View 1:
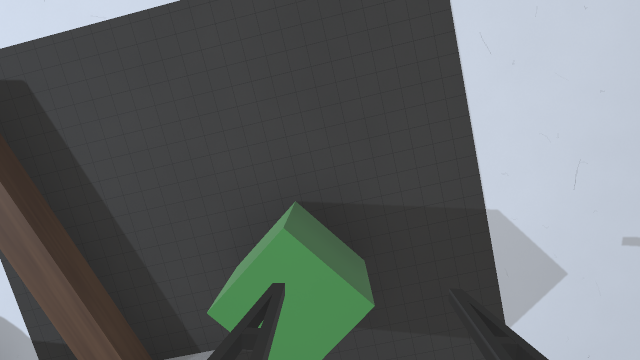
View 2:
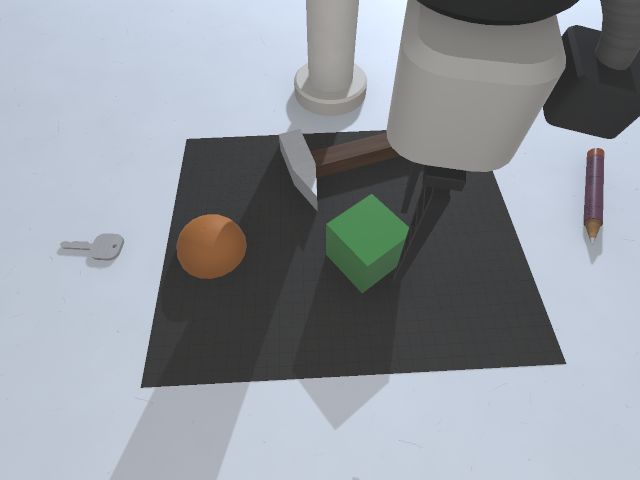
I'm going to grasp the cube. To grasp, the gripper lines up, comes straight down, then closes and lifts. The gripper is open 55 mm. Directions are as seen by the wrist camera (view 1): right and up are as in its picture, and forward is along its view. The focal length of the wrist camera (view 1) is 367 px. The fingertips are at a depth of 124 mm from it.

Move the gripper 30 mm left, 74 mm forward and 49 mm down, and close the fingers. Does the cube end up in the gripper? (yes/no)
no

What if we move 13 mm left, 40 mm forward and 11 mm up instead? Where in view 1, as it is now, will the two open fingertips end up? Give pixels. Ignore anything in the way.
[265, 237] and [388, 240]

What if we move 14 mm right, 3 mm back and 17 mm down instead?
[325, 342] and [493, 348]

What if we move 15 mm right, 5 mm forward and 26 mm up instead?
[328, 210] and [485, 214]

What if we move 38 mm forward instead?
[293, 263] and [418, 267]

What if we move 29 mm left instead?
[200, 289] and [362, 294]

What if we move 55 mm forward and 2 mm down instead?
[295, 259] and [409, 262]

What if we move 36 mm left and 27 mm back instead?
[140, 318] and [346, 326]
